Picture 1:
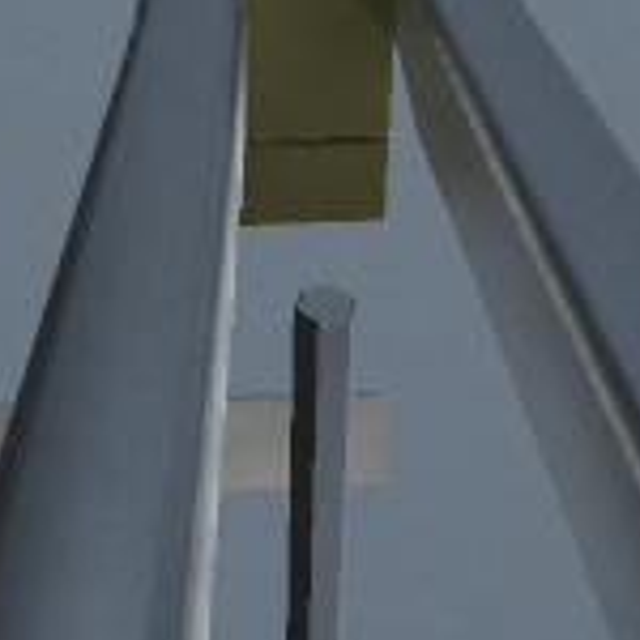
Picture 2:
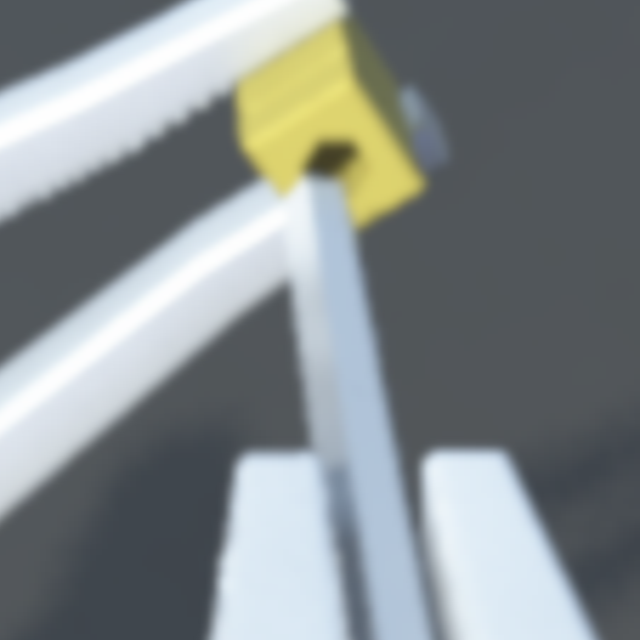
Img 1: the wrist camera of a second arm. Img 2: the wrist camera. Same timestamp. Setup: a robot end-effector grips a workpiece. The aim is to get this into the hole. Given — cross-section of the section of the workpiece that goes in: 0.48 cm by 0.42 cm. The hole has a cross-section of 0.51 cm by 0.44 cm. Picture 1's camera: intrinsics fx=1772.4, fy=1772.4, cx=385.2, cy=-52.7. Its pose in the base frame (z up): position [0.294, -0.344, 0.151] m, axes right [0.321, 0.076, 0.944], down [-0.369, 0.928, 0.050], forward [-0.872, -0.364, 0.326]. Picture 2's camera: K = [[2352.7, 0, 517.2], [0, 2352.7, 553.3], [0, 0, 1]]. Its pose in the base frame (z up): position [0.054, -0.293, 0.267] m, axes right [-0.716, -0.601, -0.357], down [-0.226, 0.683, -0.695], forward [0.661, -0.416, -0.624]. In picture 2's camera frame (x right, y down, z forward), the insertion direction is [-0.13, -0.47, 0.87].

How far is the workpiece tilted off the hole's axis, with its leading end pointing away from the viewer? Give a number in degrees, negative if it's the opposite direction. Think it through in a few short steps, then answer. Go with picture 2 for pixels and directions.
If it were straight, the workpiece would be seen about 20° from end-on
It's seen about 20° from end-on
Its back end leans 20 - 20 = 0°
So: 0
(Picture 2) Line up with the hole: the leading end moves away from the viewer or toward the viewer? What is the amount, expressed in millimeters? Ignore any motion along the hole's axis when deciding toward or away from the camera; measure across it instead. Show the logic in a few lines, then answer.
Picture 2: leading end at (317,208), hole at (335,168)
Picture 1: leading end at (325,303), hole at (305,184)
Let g be the gap along the axis, d the offset away from picture 2's camera, and s the offset to the right in picture 2
s ≈ -1.7 mm
In picture 2 it looks 2.4 mm out along the axis: 0.33 g + 0.94 d + 0.01 s = 2.4
In picture 1 it looks 8.4 mm out along the axis: 0.78 g + 0.3 d - 0.54 s = 8.4
Solving: g = 9.9 mm, d = -0.9 mm
So: Away, 0.9 mm
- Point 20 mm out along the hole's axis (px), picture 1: (300,395)
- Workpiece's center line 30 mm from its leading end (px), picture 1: (316,586)
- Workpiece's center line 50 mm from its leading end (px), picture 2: (375,561)
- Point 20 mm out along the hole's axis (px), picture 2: (355,272)
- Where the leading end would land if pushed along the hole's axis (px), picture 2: (310,160)
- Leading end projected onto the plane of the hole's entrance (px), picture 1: (329,194)
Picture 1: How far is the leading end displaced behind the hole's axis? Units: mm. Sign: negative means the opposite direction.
-1.0
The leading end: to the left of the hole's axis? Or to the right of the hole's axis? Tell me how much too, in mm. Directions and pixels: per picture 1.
Right, 1.7 mm
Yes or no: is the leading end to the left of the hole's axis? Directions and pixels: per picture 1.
No
